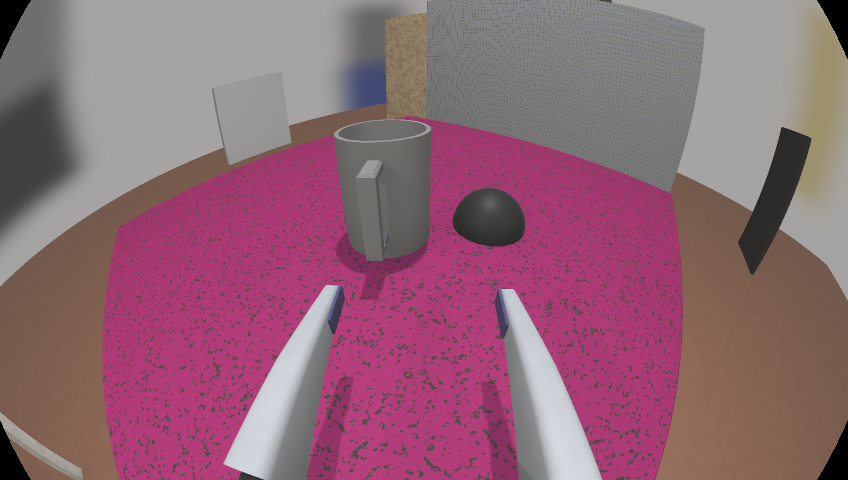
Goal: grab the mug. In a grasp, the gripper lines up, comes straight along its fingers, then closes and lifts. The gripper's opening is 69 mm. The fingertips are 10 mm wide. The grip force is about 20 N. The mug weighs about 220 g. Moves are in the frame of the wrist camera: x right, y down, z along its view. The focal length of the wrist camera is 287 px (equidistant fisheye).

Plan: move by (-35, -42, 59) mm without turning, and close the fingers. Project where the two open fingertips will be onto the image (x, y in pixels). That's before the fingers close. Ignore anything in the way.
(318, 213) and (419, 213)

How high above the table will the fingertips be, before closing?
56 mm

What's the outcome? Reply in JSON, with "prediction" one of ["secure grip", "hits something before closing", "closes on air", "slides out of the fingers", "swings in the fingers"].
{"prediction": "secure grip"}

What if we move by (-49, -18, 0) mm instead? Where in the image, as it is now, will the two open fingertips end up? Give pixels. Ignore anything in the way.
(252, 250) and (386, 255)

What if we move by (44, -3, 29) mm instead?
(438, 278) and (555, 278)

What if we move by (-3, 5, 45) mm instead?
(359, 286) and (472, 288)

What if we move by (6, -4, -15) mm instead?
(347, 289) and (519, 292)

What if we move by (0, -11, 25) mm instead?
(355, 264) and (485, 266)

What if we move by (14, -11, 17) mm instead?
(378, 265) and (514, 267)

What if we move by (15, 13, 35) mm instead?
(386, 303) and (506, 304)

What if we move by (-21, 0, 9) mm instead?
(308, 287) and (447, 292)
